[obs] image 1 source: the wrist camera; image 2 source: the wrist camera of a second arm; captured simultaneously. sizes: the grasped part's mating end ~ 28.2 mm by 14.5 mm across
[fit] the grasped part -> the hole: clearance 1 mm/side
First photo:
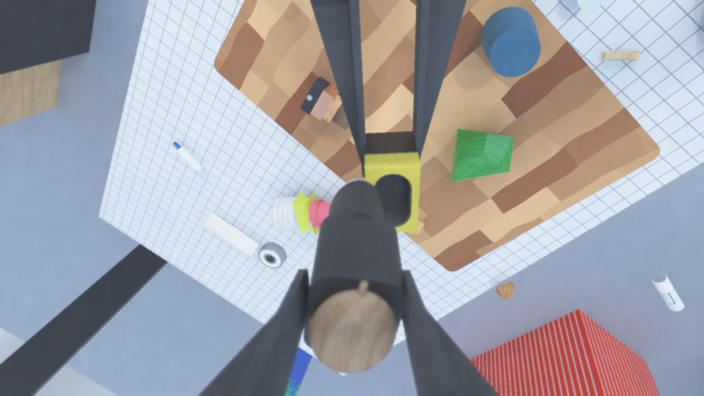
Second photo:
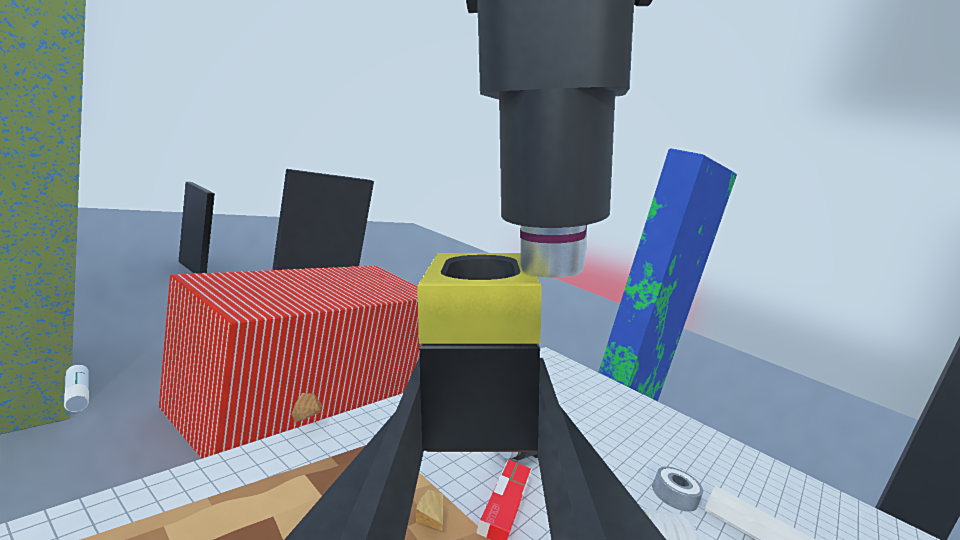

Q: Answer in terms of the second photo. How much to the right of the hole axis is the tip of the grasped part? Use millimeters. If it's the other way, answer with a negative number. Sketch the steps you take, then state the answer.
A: Tip at (554, 261), hole at (480, 265)
Gap along the axis ≈ 1.2 mm
Pushed straight in, it lands at (554, 266)
Its miss has a component of 73.6 px to the right
Scale that way ≈ 4.12 px/mm
Offset = 73.6 / 4.12 = 17.9 mm
So: 17.9
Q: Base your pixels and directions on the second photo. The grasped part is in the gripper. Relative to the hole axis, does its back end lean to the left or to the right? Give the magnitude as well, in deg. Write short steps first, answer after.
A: Tip at (554, 261)
50 mm back along its center line: (557, 34)
If it were straight, that would be at (561, 38)
The difference has a component of 4.6 px to the left
At about 4.64 px/mm, that's 4.6 / 4.64 = 1.0 mm
Its back end leans asin(1.0 / 50) = 1° that way, so its tip points to the right
So: left, 1°
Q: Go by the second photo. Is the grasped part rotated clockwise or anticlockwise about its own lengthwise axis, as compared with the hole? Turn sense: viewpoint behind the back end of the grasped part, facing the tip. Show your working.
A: Across its tip, its midline runs from (526, 260) to (583, 262)
Matched to the hole, that would run from (526, 262) to (583, 261)
So it's rolled about 12° clockwise
So: clockwise
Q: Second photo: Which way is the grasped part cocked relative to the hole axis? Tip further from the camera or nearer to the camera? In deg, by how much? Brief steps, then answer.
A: If it were straight, the grasped part would be seen about 80° from end-on
It's seen about 75° from end-on
Its back end leans 80 - 75 = 5° nearer to the camera, so its tip points further from the camera
So: further, 5°
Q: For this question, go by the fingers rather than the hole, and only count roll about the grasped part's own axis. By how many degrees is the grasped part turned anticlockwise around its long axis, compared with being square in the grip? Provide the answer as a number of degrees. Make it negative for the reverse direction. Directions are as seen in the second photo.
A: -9
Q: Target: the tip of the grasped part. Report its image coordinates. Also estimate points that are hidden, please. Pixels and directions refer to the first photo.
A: (355, 202)
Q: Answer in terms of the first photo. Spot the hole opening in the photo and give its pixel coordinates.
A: (392, 202)
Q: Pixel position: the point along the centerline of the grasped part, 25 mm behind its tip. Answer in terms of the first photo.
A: (355, 233)
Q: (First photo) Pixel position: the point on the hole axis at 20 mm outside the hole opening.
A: (394, 228)
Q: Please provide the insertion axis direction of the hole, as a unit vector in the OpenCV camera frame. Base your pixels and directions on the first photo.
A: [0.03, -0.58, 0.82]
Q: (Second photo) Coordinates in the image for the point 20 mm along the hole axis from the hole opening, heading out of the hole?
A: (480, 182)
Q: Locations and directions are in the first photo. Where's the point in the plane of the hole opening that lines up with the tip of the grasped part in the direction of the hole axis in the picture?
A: (356, 201)
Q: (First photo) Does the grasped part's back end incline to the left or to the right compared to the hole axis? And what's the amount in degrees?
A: right, 1°
